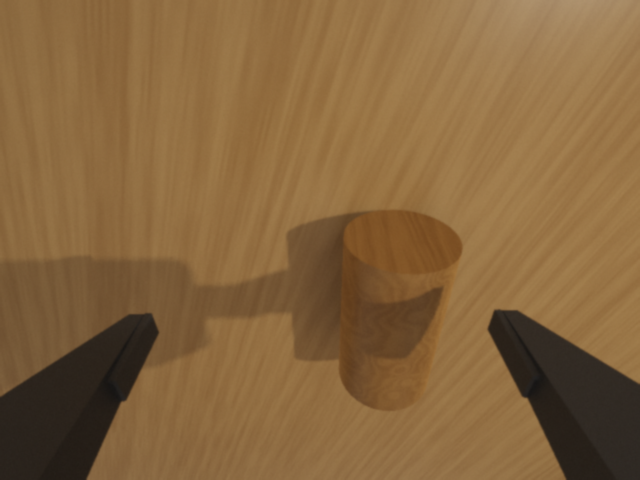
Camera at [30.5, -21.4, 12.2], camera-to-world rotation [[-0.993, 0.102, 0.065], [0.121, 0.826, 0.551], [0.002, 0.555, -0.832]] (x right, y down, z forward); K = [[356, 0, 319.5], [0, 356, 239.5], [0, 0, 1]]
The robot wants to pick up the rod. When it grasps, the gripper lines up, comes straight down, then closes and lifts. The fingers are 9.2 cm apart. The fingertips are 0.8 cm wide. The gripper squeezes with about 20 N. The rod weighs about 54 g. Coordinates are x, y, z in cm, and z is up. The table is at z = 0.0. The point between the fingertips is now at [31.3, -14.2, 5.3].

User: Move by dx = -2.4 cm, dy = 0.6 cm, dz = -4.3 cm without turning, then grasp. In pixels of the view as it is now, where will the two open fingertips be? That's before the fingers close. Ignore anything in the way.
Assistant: [264, 243] and [505, 240]

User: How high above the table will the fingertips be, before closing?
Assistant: 0.9 cm

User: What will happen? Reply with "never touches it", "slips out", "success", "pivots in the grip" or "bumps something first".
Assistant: success

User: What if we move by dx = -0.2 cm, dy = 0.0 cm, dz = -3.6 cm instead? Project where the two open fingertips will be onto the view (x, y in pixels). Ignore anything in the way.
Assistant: [198, 246] and [453, 243]

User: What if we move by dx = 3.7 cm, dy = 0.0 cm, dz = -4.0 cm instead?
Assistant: [100, 252] and [345, 249]

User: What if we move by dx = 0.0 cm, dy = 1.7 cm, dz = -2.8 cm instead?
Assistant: [202, 297] and [453, 294]
